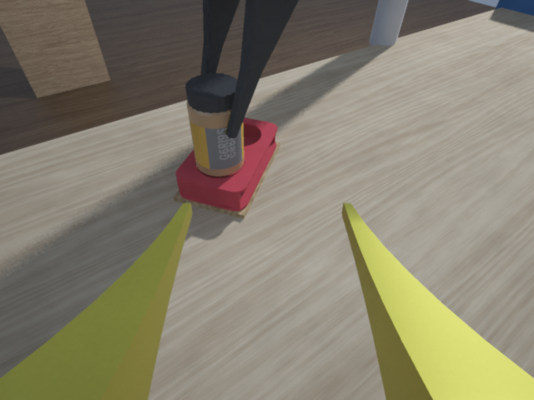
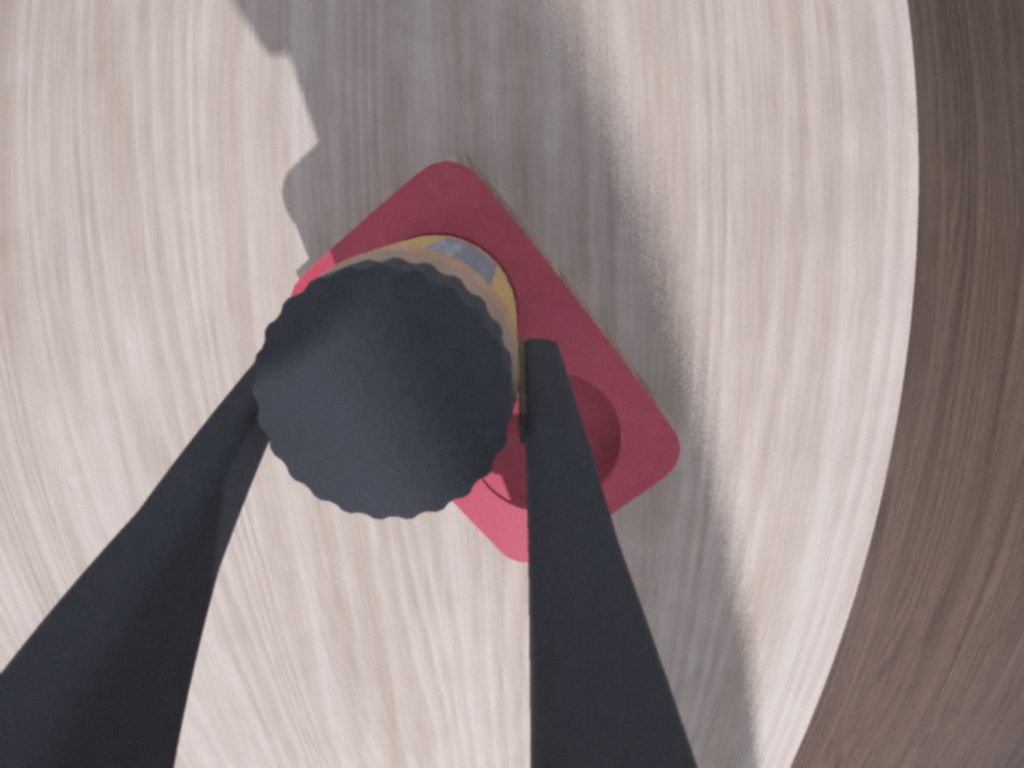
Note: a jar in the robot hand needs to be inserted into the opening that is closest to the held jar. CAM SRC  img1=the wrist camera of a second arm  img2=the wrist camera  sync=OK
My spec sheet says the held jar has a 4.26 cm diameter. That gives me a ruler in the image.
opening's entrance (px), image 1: (220, 162)
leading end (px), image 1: (220, 162)
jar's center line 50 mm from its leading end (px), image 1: (215, 112)
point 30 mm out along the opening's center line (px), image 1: (217, 134)
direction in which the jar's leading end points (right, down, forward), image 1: [-0.03, 0.71, 0.71]
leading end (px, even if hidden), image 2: (436, 314)
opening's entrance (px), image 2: (437, 314)
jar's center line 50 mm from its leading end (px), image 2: (403, 361)
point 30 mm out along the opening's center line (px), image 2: (420, 338)
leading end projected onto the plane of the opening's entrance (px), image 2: (436, 313)
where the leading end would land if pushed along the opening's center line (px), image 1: (220, 162)

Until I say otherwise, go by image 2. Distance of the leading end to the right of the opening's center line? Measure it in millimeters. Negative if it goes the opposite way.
0
